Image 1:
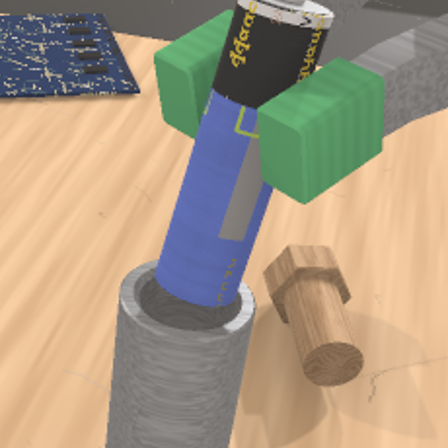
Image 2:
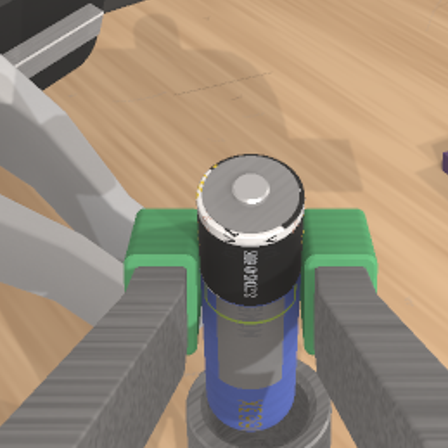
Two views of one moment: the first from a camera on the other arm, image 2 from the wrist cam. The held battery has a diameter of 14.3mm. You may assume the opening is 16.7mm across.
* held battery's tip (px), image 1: (194, 286)
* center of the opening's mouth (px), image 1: (187, 295)
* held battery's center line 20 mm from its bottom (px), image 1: (228, 181)
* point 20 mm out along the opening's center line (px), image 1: (201, 198)
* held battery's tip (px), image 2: (250, 390)
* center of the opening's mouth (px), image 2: (258, 402)
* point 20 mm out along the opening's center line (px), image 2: (256, 310)
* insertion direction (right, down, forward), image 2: [0.02, 0.88, 0.48]
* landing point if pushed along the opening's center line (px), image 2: (250, 403)
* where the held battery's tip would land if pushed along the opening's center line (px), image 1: (192, 299)
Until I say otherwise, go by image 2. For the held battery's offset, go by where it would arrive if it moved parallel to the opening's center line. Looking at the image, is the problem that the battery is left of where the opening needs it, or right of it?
It's left of it.
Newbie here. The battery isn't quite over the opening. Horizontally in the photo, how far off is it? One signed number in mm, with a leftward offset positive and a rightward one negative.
+1 mm
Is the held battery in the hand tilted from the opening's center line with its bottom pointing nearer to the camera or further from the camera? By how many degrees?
further, 13°
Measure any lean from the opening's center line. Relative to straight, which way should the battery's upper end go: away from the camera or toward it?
Its upper end should go away from the camera.
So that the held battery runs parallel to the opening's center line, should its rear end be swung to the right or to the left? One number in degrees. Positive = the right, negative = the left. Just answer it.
-1
